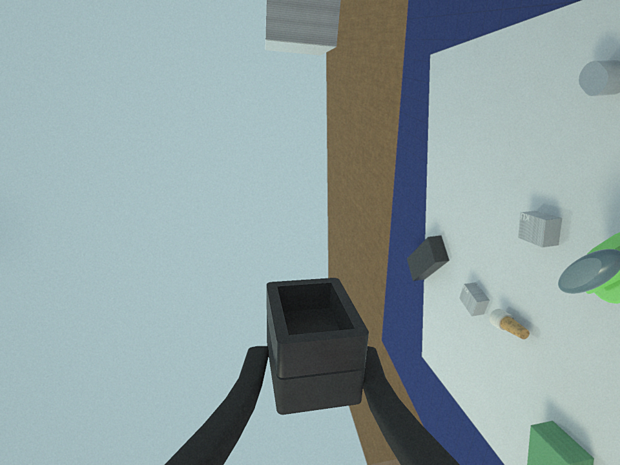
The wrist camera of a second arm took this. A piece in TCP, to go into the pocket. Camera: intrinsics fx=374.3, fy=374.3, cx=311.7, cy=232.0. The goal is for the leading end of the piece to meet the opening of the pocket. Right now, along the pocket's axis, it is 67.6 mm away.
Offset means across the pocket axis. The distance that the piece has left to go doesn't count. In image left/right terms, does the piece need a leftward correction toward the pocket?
No
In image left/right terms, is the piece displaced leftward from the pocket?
Yes
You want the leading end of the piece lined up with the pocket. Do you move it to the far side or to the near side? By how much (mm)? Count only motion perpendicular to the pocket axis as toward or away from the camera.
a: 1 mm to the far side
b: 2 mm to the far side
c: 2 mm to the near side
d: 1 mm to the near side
d
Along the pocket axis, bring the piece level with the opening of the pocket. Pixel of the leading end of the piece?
(292, 303)
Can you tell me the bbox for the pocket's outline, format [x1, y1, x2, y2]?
[277, 282, 354, 335]
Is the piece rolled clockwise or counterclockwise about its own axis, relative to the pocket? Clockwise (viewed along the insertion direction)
clockwise
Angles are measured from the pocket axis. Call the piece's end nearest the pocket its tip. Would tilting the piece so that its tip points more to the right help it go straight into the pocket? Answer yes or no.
yes
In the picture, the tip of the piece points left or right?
left
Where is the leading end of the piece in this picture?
(296, 48)
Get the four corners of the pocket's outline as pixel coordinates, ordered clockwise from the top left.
(277, 286), (331, 282), (354, 328), (288, 335)
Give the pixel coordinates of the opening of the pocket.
(312, 305)
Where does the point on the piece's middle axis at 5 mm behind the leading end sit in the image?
(298, 24)
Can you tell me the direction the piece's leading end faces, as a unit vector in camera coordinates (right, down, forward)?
[-0.08, 0.93, 0.35]
